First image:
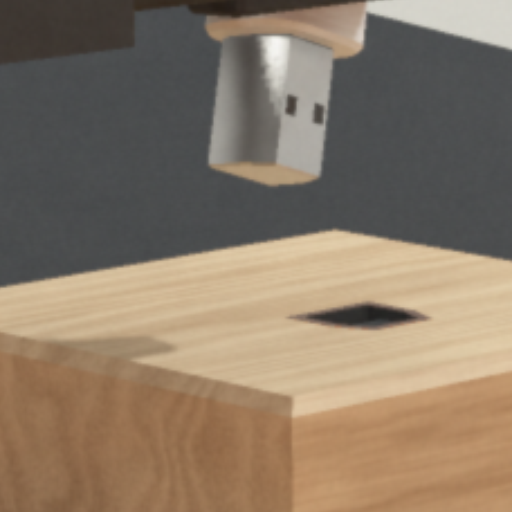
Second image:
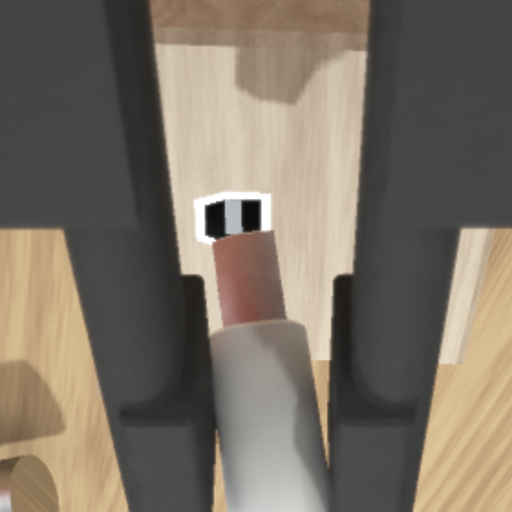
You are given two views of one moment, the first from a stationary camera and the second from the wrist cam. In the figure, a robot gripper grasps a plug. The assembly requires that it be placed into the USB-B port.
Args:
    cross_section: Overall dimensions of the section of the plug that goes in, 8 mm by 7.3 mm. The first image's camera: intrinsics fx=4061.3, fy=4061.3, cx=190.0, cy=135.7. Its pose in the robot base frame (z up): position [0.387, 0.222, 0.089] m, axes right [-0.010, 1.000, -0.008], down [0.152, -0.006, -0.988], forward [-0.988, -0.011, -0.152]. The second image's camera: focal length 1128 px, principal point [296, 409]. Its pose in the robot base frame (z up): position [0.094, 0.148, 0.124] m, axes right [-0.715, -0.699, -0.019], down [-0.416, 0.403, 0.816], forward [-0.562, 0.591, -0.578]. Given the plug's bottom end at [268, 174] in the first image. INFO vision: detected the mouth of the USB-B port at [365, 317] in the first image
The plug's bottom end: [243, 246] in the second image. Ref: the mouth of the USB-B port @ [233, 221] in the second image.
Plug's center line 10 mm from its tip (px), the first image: [280, 65]
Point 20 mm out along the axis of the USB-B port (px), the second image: [224, 337]
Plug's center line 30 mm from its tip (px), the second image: [277, 489]
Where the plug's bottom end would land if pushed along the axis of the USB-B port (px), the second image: [248, 165]
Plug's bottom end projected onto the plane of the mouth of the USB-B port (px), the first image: [269, 329]

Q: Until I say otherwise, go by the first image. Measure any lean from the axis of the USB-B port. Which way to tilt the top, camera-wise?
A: Toward the camera.

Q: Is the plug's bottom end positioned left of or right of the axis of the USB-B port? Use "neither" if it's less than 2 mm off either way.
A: Left

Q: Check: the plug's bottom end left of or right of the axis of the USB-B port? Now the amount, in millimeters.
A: Left, 9 mm

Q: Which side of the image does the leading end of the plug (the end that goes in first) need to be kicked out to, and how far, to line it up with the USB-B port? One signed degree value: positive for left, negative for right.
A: -6.4°

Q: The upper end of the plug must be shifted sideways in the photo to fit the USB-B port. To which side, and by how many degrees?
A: Left, 6.4°

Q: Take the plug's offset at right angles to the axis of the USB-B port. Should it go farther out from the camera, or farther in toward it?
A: Farther out from the camera, 5 mm.

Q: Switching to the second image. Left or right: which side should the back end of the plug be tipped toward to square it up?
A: Left

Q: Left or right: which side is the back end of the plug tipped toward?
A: Right

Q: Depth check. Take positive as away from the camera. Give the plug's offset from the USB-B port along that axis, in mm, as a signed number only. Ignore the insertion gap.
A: -10

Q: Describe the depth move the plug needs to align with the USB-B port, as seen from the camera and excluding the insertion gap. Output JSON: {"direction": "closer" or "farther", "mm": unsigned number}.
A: {"direction": "farther", "mm": 10}
